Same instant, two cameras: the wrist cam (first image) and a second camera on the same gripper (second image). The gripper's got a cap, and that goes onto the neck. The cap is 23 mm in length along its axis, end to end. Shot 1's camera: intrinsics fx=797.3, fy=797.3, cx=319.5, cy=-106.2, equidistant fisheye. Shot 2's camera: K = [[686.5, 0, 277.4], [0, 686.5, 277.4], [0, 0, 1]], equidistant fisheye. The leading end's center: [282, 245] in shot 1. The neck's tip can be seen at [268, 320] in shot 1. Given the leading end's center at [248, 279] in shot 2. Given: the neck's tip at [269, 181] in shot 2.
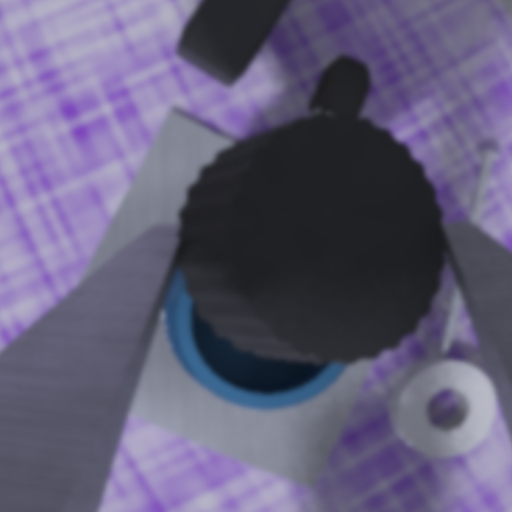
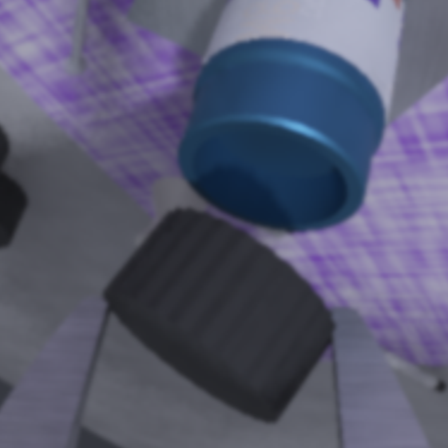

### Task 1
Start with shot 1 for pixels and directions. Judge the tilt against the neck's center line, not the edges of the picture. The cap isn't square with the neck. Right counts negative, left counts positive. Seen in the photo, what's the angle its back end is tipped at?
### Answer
-21.1°
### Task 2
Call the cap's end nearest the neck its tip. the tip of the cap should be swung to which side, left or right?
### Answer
right
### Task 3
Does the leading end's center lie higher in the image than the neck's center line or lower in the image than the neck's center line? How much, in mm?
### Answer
higher, 17.1 mm
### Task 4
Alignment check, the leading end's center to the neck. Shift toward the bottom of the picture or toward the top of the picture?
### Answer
down
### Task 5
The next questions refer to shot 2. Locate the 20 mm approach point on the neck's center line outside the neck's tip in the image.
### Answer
[247, 260]
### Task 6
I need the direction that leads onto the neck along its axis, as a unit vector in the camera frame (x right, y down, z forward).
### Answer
[0.22, -0.87, 0.44]
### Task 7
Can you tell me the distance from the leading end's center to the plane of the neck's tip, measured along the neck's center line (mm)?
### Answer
15.9 mm
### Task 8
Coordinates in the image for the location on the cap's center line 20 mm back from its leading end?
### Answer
[196, 347]
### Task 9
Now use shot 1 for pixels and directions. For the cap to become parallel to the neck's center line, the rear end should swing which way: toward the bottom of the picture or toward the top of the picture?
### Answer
down
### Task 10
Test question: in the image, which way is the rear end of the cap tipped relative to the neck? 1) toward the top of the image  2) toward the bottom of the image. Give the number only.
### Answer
1
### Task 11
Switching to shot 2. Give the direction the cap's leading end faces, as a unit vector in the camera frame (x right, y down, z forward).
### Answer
[0.56, -0.76, 0.34]
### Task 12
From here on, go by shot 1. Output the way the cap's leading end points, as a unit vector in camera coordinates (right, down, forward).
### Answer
[-0.54, 0.42, 0.73]
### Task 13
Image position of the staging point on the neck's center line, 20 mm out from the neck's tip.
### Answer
[282, 327]
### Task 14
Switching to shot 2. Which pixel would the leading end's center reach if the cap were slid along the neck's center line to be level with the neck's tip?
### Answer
[263, 221]
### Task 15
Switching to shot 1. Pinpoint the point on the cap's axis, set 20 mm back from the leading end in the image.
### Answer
[337, 238]
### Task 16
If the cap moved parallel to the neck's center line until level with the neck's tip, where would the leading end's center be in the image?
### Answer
[271, 246]
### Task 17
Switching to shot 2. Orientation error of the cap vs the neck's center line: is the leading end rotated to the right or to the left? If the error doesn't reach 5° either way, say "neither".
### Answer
right
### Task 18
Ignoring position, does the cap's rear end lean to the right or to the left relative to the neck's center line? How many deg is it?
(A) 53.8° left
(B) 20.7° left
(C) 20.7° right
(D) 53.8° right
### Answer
B
